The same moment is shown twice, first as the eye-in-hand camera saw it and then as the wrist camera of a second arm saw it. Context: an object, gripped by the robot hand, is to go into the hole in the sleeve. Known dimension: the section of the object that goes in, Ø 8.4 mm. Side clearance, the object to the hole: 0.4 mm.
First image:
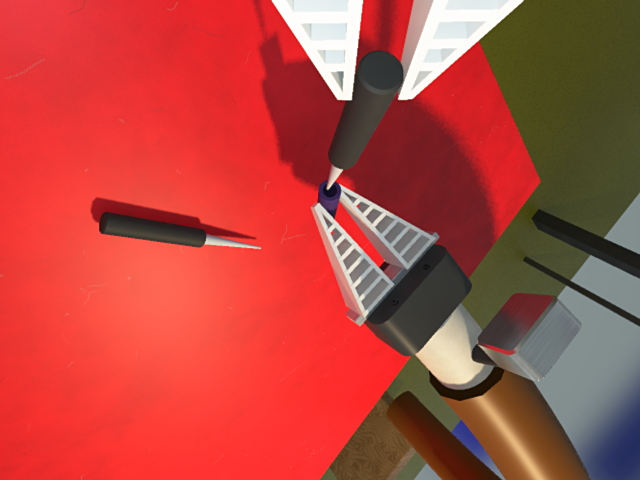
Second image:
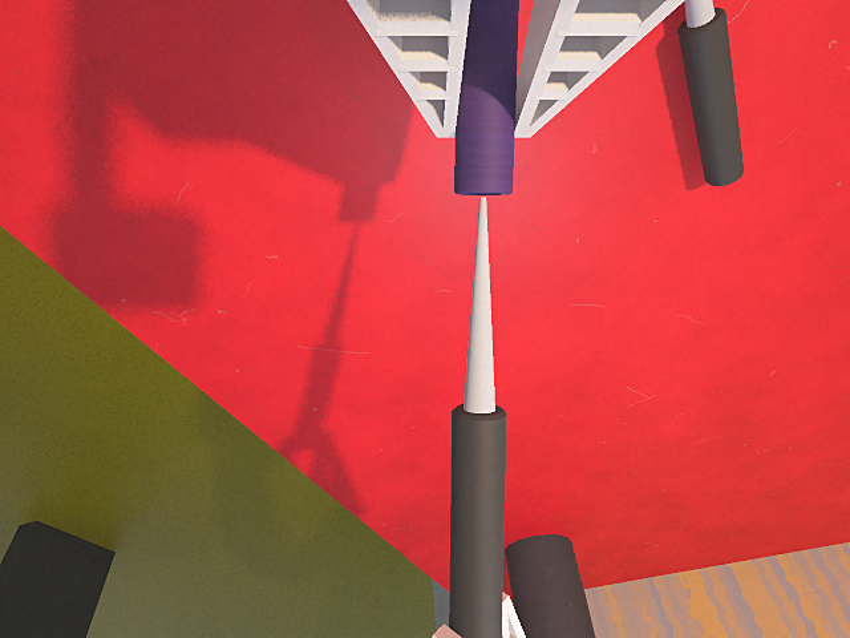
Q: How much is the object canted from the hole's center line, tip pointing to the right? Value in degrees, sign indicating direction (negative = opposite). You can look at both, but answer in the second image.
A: -0.3
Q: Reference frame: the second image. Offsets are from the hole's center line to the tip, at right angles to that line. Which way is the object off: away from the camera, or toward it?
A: away
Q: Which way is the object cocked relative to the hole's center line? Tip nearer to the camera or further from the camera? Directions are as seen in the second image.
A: further
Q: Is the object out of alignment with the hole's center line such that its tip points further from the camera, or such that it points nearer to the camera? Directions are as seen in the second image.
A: further
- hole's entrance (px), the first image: (330, 190)
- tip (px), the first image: (327, 188)
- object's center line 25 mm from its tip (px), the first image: (333, 175)
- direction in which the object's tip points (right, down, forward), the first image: [-0.11, 0.15, 0.98]
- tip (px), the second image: (482, 197)
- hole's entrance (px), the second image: (483, 194)
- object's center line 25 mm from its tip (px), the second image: (481, 296)
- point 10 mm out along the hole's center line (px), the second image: (482, 234)
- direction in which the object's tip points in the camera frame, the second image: [0.01, -1.00, -0.10]
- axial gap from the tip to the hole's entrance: 1 mm
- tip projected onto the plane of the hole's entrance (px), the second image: (482, 194)
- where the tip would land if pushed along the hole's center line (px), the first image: (327, 188)
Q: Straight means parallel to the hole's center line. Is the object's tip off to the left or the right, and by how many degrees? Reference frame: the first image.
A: The left, 5.0°
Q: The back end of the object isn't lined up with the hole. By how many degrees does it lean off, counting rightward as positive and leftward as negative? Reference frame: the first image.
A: +5.0°
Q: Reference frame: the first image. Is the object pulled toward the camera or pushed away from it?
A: pushed
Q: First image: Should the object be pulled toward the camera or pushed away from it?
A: pulled
